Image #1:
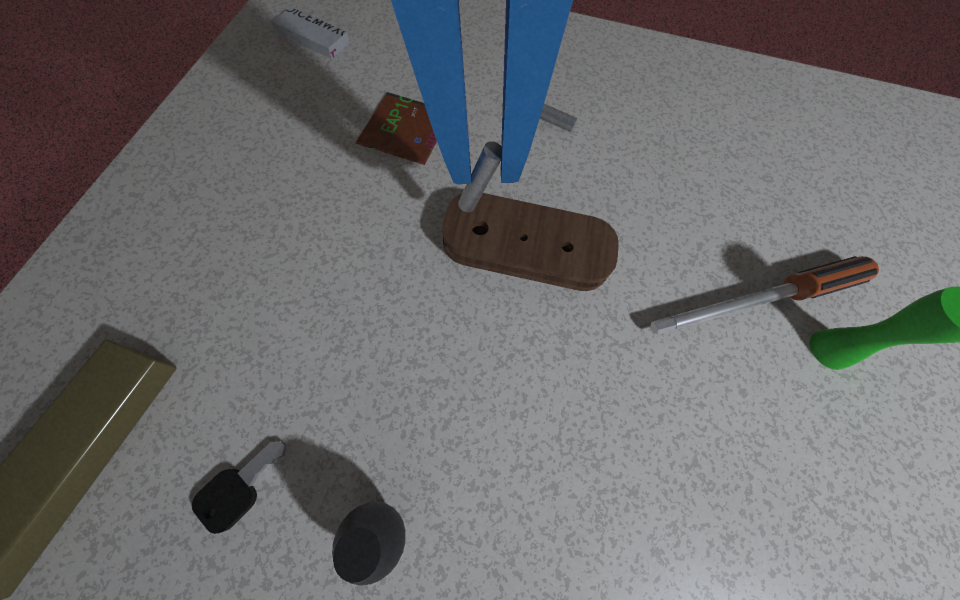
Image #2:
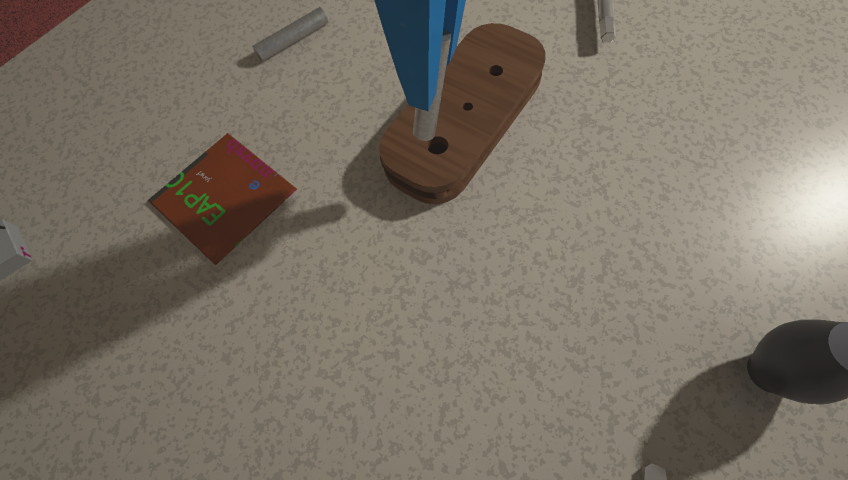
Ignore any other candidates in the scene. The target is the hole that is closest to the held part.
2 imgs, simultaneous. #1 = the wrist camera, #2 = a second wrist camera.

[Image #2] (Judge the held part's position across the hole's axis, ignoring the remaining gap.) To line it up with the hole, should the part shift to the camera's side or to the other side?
the other side

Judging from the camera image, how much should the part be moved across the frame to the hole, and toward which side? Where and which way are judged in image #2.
4.7 mm toward the right

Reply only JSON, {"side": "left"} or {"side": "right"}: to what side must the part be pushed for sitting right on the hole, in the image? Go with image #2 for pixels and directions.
{"side": "right"}

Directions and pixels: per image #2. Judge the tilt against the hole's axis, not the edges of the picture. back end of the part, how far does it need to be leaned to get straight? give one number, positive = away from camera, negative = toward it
-11°

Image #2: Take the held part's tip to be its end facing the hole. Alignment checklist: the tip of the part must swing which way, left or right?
right
